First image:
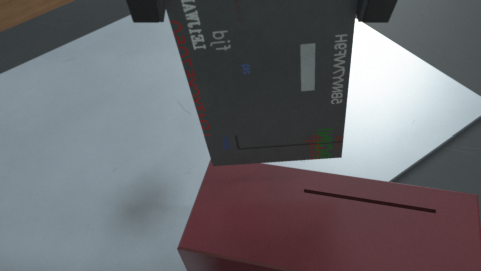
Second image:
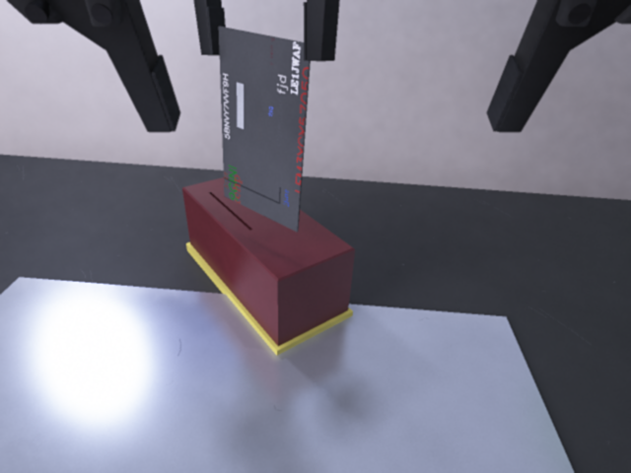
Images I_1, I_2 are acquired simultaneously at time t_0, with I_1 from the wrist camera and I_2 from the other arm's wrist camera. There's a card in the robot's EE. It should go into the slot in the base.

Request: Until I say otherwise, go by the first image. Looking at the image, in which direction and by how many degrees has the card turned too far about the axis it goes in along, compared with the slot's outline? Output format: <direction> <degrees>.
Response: counterclockwise 15
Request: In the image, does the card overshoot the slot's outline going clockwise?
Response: No.
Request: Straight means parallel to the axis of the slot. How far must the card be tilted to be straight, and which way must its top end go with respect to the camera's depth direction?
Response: 3 degrees, top end away from the camera
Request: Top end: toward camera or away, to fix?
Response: away
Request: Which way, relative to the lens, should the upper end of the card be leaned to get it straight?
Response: Away from the lens
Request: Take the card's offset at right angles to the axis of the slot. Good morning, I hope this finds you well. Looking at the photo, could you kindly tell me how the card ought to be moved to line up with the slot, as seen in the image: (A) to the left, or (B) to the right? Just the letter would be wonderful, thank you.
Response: B
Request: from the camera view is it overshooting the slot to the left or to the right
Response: to the left
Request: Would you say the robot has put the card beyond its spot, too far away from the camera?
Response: Yes
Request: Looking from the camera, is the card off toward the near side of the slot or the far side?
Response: Far side
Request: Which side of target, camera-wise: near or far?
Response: Far.
